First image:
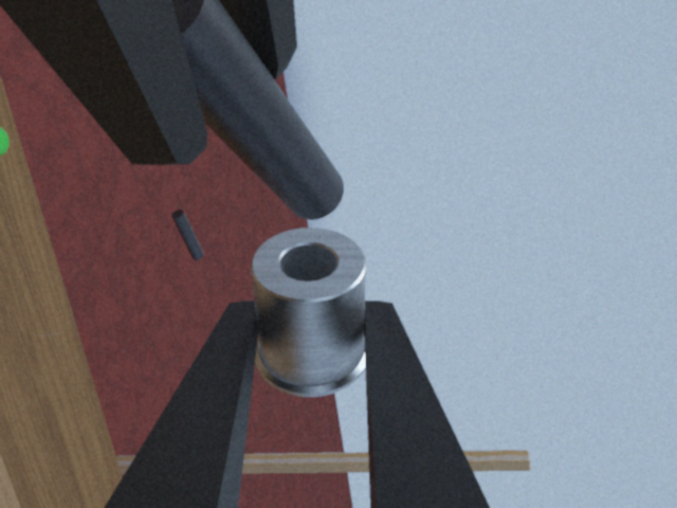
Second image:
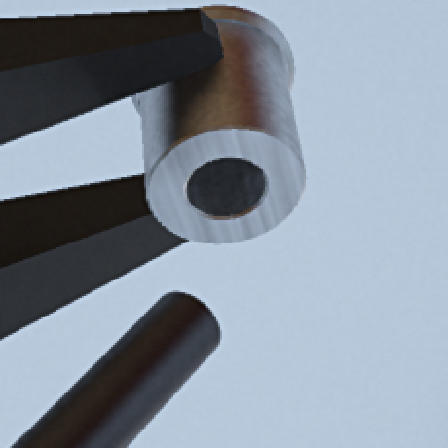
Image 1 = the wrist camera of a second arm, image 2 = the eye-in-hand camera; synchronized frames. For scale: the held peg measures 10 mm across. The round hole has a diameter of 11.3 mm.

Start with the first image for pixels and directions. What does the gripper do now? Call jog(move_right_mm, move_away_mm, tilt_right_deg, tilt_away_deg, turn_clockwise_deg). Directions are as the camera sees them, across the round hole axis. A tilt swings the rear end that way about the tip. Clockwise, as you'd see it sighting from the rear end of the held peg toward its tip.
jog(-1.6, 7.7, 19, 32, 0)
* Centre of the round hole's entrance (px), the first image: (308,261)
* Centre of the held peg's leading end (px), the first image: (315,191)
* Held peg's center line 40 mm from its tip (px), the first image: (193,45)
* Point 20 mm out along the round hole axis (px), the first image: (305,173)
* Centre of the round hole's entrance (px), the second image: (226,189)
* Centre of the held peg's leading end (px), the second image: (188,323)
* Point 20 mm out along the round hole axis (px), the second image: (239,294)
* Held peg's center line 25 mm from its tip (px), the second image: (79,437)
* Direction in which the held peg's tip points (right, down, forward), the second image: [0.57, -0.56, 0.60]
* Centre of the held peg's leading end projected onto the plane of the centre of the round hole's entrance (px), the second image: (177,212)
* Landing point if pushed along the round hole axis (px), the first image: (317,286)
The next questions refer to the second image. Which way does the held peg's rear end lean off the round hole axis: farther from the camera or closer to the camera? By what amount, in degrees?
Closer, 14°
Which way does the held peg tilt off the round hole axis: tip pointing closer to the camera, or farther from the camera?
Farther
